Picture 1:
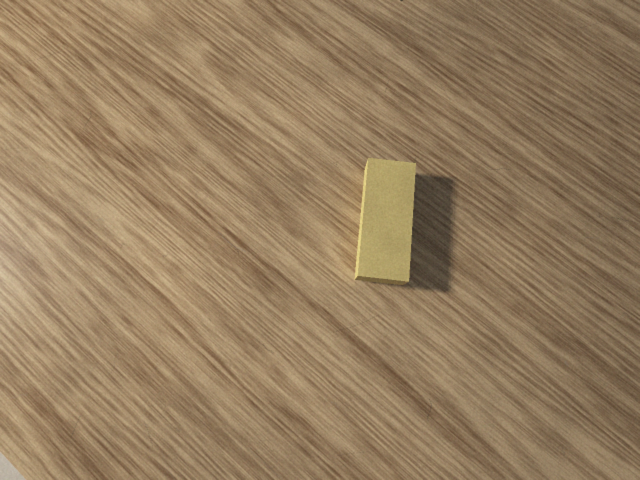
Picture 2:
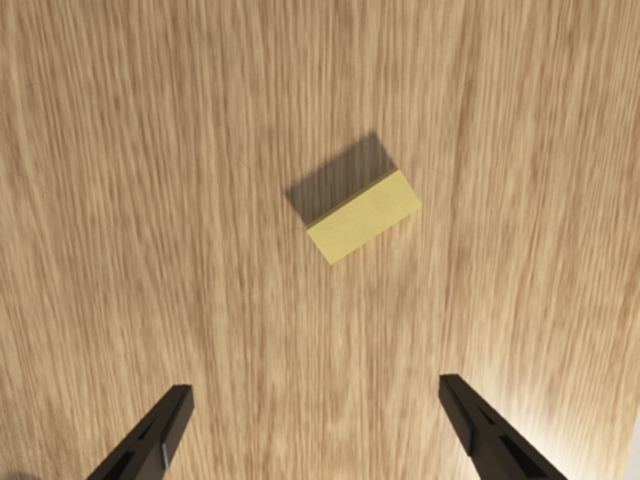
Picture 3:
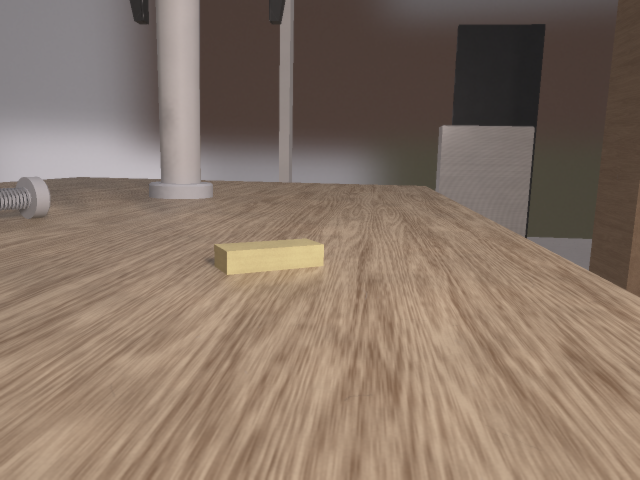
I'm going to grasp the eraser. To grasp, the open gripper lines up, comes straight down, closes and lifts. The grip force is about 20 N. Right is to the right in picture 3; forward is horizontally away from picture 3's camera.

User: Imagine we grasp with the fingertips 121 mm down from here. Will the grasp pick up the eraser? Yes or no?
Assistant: No
